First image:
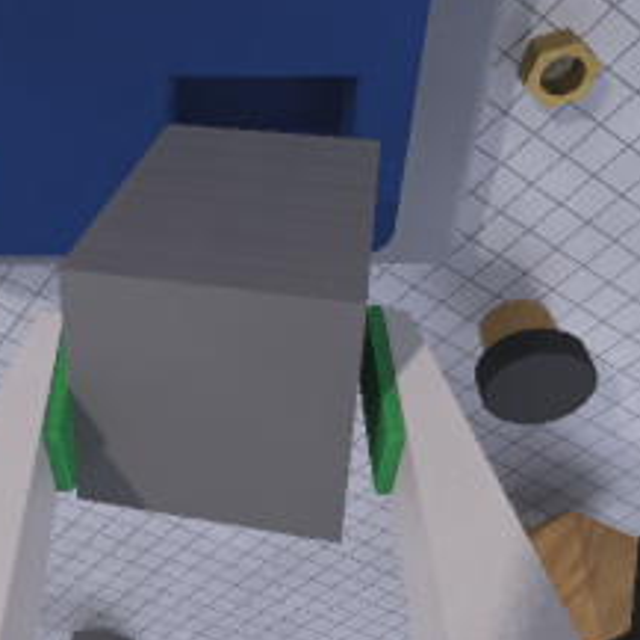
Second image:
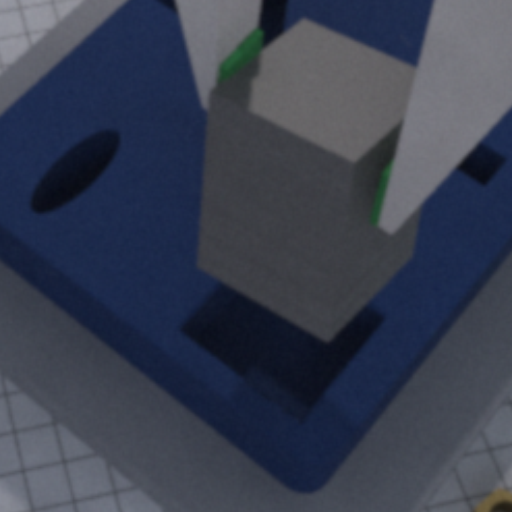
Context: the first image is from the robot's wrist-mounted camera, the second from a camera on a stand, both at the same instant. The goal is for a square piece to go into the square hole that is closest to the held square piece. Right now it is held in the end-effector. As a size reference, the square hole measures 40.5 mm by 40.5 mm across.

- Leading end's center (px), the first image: (267, 228)
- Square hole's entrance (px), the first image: (261, 159)
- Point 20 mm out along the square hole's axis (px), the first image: (264, 213)
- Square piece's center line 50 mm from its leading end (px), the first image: (217, 378)
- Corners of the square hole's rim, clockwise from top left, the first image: (168, 80), (359, 78), (343, 229), (176, 229)
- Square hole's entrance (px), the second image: (283, 322)
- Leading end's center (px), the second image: (304, 262)
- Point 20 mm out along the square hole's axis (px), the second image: (292, 287)
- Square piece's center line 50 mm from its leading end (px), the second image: (324, 111)
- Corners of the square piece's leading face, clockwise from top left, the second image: (197, 267), (284, 190), (412, 257), (327, 342)
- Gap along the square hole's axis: 29.3 mm
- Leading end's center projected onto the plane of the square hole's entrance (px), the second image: (290, 314)
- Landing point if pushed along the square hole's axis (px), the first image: (262, 147)

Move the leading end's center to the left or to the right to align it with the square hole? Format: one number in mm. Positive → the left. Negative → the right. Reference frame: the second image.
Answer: 1.4

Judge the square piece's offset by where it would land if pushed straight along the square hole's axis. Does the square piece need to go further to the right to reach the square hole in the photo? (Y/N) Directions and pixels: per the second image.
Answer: N

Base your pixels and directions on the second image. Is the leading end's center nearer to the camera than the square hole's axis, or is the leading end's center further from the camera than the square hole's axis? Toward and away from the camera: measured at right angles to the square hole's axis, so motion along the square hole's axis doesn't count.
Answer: Further

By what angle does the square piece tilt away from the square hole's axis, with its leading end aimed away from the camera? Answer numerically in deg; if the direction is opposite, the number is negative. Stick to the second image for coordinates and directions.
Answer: -15

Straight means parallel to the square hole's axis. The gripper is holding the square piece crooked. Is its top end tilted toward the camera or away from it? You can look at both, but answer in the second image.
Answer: away

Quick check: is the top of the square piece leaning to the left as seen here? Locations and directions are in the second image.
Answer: Yes.

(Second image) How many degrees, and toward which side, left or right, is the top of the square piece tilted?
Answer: 5 degrees, left
